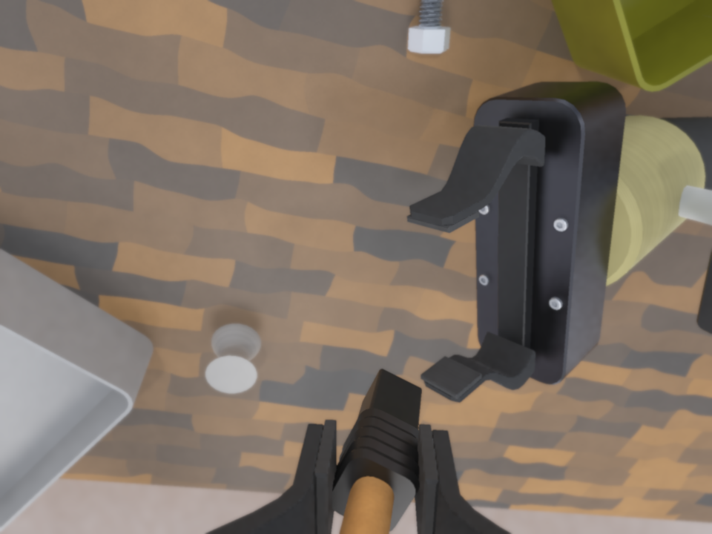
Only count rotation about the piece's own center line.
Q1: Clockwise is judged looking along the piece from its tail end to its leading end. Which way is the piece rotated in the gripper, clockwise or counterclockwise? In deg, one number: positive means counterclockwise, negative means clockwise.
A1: -24
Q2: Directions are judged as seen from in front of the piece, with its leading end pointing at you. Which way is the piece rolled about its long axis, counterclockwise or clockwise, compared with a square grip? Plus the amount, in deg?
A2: Counterclockwise, 24°
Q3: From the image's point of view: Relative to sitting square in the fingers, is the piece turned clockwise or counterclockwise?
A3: Clockwise
